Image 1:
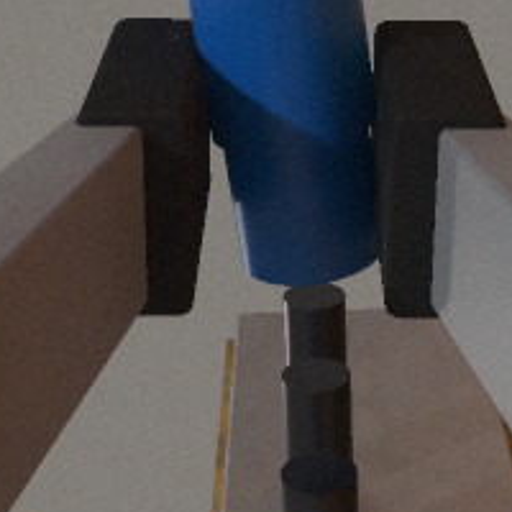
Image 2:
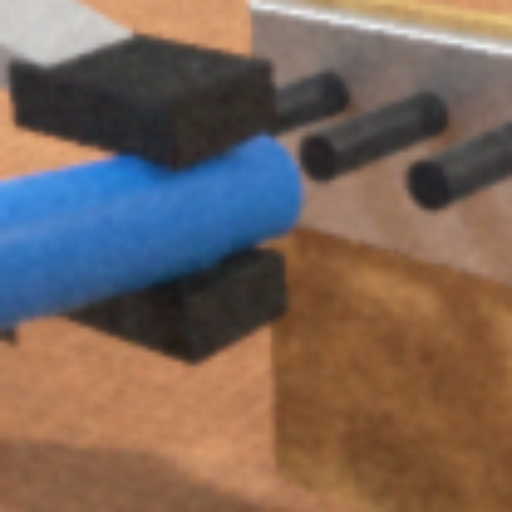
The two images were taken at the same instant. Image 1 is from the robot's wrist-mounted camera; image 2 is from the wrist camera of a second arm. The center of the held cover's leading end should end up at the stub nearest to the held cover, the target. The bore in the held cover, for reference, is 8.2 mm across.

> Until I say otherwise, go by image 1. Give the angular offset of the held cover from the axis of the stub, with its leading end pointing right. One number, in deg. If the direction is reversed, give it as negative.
6
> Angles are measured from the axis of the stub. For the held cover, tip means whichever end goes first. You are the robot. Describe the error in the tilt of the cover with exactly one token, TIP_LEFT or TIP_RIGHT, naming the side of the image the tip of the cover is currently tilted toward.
TIP_RIGHT
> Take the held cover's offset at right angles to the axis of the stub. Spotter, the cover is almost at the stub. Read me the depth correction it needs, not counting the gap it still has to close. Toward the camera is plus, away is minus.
+1.3 mm
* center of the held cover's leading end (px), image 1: [313, 256]
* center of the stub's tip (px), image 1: [316, 374]
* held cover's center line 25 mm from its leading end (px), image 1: [279, 29]
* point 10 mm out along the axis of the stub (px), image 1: [313, 291]
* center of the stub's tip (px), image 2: [317, 158]
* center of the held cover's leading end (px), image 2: [261, 186]
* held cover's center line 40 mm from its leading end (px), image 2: [45, 243]
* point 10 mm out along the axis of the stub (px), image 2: [272, 176]
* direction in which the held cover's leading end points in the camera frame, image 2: [0.65, -0.16, 0.74]
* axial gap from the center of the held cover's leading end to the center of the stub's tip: 13.6 mm
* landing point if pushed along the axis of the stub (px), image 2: [324, 161]
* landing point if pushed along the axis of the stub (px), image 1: [317, 368]
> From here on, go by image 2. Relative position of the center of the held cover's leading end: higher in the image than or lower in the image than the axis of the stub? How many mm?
lower, 0.8 mm
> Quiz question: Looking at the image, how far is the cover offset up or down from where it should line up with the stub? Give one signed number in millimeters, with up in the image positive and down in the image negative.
-0.8 mm
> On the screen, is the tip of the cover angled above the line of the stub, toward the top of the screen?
No
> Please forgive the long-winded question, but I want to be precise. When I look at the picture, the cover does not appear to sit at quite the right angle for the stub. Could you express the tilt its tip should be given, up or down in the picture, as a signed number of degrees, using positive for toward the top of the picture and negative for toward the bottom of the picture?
+5°
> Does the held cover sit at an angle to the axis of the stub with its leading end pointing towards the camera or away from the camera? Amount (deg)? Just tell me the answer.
away, 3°
